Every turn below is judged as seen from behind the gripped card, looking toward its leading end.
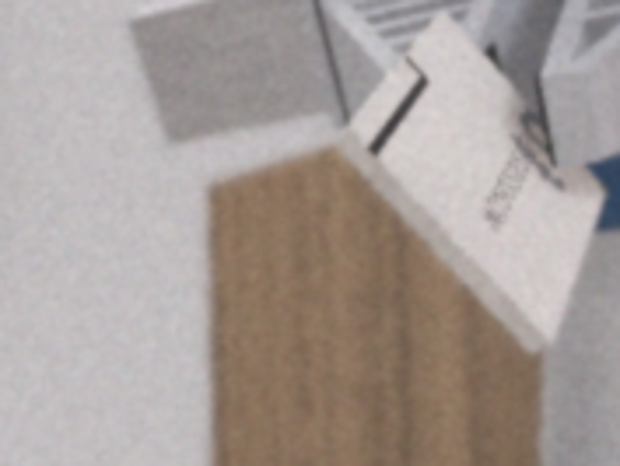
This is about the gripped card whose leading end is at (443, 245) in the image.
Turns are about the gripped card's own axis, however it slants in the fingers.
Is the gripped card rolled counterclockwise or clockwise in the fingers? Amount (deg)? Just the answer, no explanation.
Clockwise, 30°
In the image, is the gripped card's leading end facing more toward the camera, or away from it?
Toward
